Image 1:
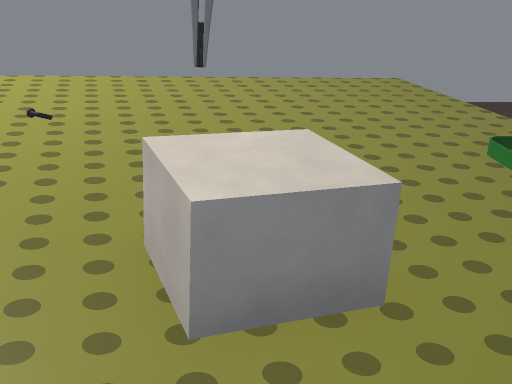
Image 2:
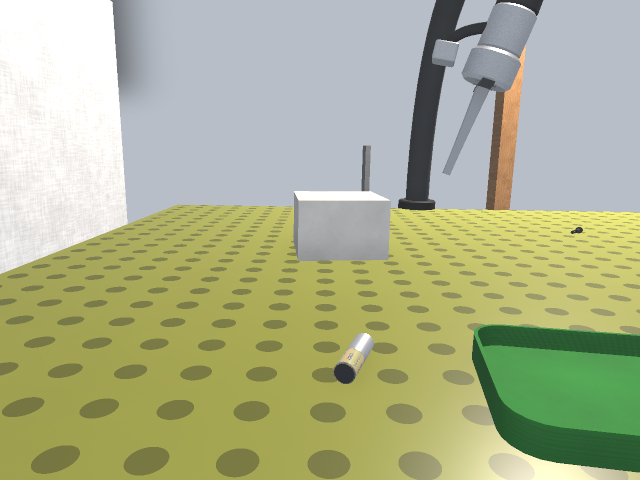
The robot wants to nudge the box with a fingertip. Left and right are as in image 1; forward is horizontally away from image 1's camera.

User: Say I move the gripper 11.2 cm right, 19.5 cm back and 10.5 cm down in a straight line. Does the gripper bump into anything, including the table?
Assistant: Yes.
